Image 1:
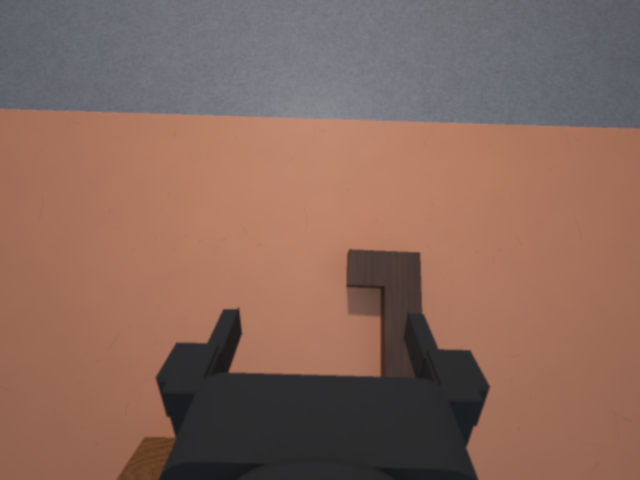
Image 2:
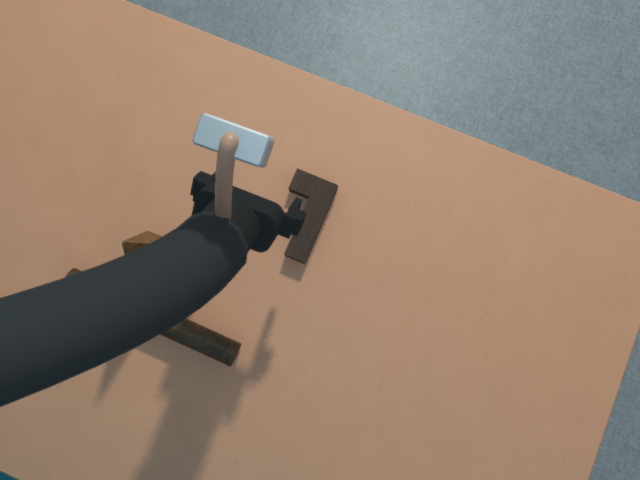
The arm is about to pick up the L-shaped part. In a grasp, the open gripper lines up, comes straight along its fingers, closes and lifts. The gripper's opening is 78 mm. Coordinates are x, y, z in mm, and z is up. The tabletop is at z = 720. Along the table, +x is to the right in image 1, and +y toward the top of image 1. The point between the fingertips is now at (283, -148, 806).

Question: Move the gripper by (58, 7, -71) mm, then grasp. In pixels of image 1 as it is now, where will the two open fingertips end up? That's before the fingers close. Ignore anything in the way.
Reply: (349, 310) and (462, 313)

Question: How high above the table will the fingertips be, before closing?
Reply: 15 mm

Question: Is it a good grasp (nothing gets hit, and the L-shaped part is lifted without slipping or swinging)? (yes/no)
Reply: yes

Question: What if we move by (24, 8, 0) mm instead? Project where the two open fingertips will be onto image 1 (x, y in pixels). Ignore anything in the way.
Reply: (292, 302) and (455, 306)

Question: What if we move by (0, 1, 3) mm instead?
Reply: (239, 317) and (406, 322)

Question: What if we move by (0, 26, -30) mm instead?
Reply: (256, 276) and (389, 279)

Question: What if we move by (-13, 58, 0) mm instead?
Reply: (222, 205) and (372, 208)
